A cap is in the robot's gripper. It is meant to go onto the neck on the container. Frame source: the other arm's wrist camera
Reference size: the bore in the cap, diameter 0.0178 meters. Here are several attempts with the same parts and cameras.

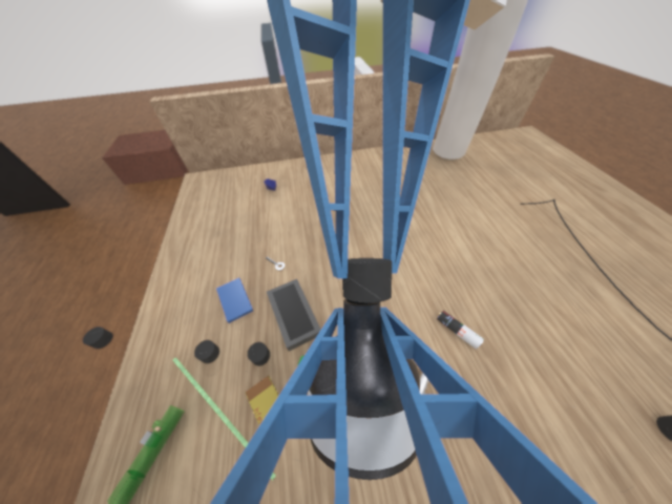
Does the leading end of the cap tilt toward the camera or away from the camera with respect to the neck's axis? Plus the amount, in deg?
away, 1.2°
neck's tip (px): (361, 300)
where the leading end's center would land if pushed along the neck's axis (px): (366, 302)

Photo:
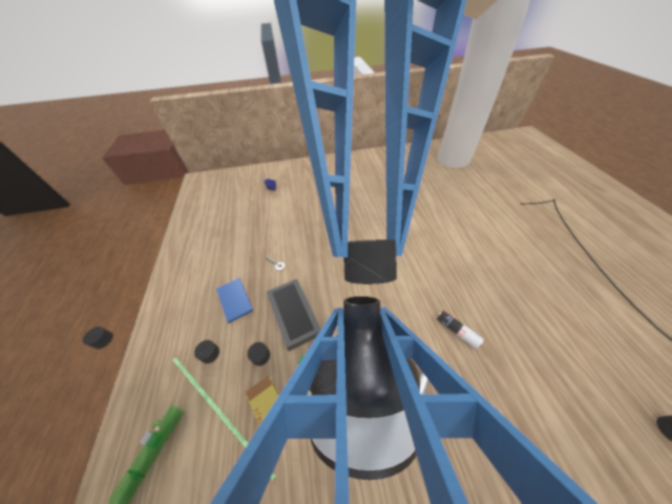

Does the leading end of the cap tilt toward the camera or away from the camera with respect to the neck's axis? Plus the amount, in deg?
away, 1.0°
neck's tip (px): (361, 300)
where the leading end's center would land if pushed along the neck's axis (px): (370, 306)

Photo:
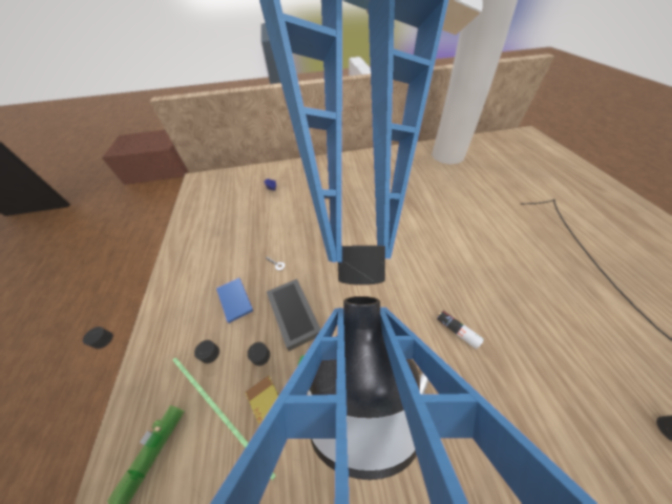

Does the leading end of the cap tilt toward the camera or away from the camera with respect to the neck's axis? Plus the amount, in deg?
0.0°
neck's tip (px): (361, 300)
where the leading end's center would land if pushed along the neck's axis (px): (361, 300)

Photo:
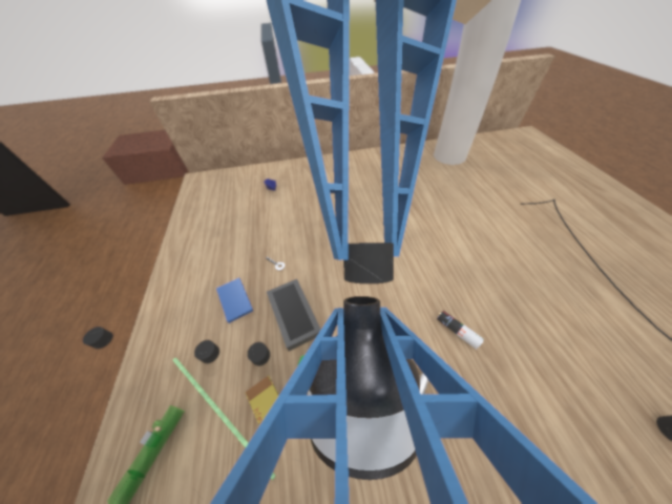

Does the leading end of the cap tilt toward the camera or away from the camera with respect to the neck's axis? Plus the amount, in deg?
0.0°
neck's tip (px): (361, 300)
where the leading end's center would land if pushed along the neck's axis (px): (368, 303)

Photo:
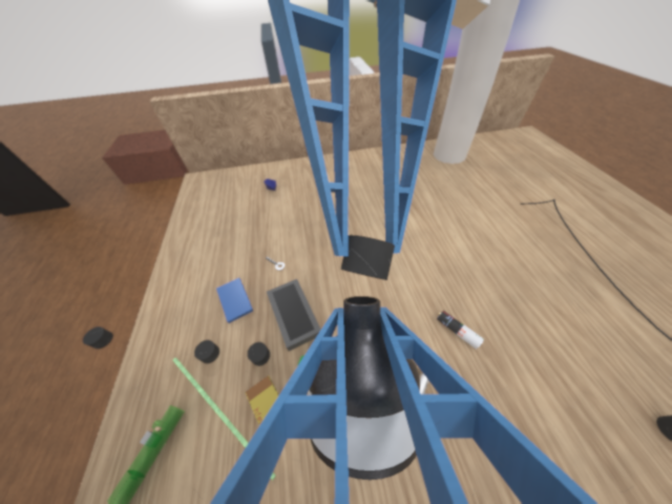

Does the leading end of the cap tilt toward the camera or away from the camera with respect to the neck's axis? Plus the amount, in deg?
toward, 7.8°
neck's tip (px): (361, 300)
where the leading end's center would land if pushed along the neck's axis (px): (363, 301)

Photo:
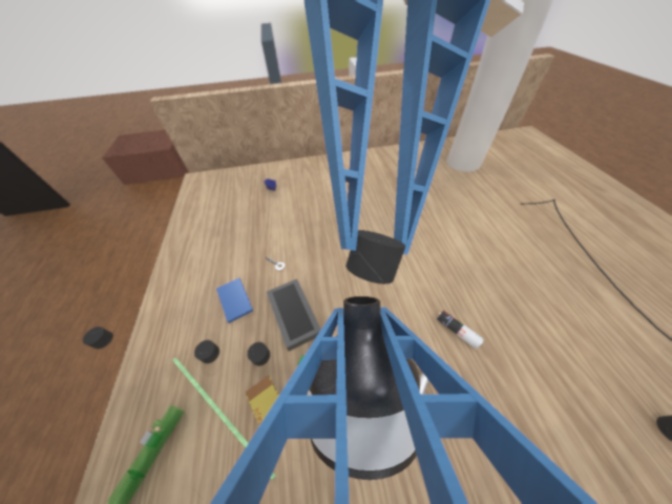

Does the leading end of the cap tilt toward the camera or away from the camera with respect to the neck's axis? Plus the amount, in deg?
away, 11.7°
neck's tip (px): (361, 300)
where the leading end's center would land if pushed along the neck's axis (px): (369, 303)
